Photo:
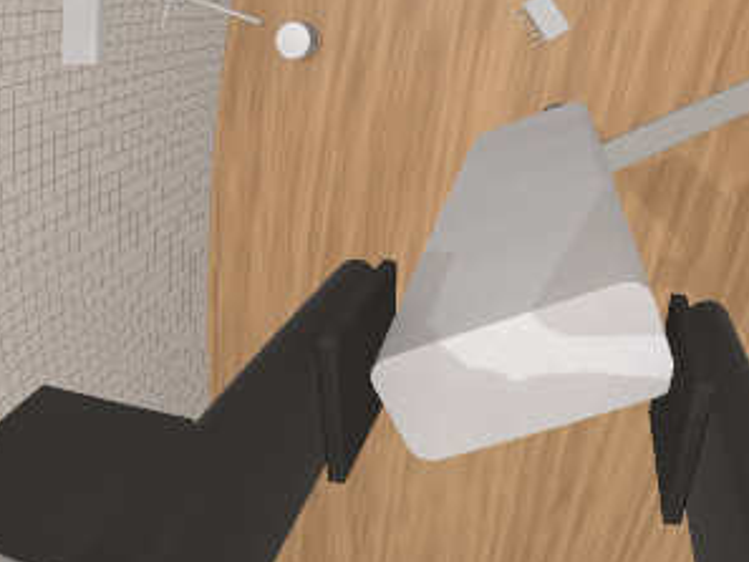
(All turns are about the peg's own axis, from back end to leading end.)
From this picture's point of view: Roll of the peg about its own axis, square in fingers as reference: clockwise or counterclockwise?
counterclockwise

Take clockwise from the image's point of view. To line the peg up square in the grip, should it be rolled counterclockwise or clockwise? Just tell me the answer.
clockwise

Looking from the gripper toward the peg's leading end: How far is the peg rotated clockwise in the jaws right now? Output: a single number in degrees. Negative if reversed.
-25

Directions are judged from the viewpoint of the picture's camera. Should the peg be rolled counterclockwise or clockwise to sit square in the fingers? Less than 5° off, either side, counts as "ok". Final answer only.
clockwise
